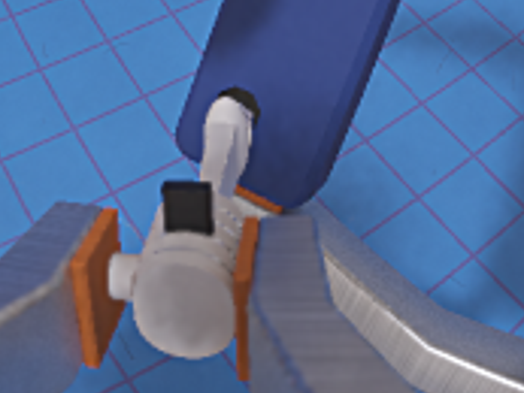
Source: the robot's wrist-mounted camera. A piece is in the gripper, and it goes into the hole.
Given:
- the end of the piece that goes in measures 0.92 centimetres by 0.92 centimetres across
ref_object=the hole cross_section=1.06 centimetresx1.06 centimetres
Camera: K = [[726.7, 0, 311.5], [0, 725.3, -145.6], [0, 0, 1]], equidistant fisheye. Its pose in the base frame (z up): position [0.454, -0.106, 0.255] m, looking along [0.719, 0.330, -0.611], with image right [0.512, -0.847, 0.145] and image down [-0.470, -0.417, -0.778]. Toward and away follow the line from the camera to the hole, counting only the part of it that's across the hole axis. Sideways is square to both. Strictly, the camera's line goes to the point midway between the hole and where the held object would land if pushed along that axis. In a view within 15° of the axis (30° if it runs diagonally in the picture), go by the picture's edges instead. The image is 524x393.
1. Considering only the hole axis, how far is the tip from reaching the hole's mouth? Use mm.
3.7 mm

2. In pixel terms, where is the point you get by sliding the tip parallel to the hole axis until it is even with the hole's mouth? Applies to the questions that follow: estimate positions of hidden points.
(238, 117)

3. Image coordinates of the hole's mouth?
(236, 111)

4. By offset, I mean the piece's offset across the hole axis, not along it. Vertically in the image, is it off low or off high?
Low

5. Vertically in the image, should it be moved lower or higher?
Higher

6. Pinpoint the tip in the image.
(231, 120)

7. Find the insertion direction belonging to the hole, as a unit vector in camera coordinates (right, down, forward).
[0.30, 0.15, 0.94]

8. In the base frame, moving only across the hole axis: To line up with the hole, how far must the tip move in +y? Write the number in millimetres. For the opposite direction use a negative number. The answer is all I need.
1.0

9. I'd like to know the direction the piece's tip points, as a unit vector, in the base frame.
[0.75, 0.36, -0.56]

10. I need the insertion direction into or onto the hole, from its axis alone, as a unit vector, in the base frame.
[0.76, 0.00, -0.65]

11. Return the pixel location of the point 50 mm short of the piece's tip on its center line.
(199, 250)

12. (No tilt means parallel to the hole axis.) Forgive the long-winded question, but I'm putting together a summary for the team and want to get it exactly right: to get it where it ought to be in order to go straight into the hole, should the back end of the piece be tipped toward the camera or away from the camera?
Away

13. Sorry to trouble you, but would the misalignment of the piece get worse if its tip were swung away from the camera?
Yes

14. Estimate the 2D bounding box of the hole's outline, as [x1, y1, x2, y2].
[214, 86, 259, 134]

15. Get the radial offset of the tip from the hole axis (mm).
1.5 mm
